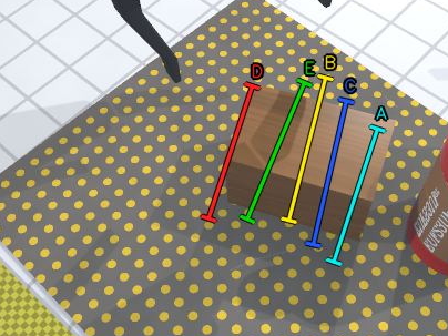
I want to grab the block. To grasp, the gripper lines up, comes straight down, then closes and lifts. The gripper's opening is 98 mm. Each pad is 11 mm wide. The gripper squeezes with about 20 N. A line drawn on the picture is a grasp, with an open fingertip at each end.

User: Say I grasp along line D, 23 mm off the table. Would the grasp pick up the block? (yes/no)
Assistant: no
